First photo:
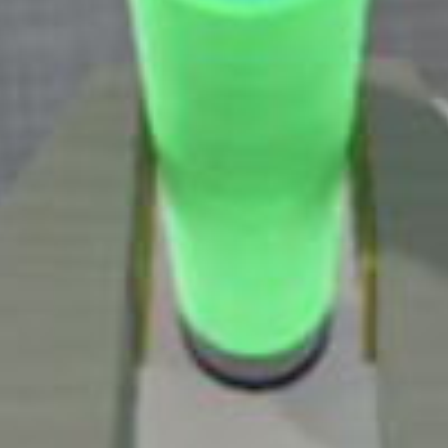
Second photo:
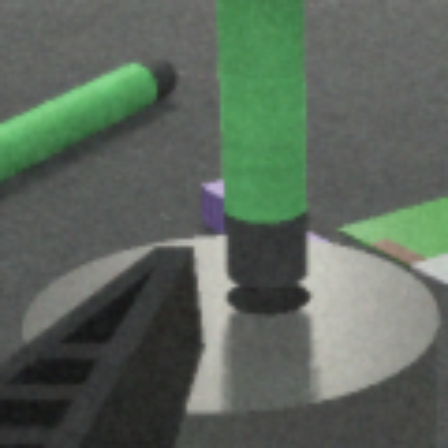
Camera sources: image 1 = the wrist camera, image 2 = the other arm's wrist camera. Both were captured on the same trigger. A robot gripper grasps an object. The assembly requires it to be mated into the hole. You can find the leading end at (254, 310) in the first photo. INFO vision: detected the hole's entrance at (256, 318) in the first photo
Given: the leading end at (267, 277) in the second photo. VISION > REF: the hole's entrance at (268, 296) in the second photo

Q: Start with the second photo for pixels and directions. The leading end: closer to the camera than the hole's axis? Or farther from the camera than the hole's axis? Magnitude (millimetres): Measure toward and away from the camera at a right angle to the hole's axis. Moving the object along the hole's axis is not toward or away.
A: 0.1 mm farther
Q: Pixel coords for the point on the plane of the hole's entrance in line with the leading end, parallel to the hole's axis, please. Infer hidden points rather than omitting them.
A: (268, 296)
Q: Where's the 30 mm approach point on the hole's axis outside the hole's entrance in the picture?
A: (264, 125)
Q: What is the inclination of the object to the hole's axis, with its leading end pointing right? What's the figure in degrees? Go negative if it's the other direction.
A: 0
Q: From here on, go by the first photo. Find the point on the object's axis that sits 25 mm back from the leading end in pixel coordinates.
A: (253, 242)
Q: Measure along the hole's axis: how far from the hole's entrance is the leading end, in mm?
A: 3.4 mm
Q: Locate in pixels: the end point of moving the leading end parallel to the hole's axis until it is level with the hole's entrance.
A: (255, 318)
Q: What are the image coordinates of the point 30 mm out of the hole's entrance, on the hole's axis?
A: (256, 238)
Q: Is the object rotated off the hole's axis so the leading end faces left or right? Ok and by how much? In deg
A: 0 degrees
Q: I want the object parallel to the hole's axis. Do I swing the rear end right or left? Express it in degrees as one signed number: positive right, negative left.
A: 0
